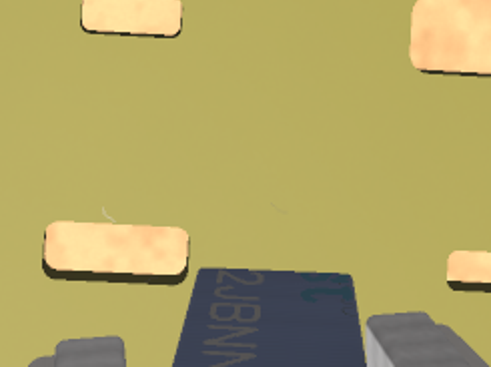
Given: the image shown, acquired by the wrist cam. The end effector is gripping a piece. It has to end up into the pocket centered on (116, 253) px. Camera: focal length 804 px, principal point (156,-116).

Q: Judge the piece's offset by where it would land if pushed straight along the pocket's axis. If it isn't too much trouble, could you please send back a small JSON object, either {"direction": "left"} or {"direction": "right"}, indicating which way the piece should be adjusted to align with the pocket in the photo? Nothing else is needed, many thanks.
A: {"direction": "left"}
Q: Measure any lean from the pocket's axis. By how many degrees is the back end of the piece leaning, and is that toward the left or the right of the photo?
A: 11°, toward the left.
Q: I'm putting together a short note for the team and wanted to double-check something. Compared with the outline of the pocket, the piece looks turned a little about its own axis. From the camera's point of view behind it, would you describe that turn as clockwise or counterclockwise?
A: Counterclockwise
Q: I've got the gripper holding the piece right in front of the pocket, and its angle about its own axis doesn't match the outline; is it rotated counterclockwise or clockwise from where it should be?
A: It's rotated 5° counterclockwise from where it should be.
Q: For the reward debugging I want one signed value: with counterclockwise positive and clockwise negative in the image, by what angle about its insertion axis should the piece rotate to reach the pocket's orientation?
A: -5°
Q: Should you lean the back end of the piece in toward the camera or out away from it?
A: away
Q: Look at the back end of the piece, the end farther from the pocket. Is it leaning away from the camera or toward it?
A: Toward it
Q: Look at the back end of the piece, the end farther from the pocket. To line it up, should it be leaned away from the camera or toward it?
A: Away
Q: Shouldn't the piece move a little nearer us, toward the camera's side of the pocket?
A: No
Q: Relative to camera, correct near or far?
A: Far
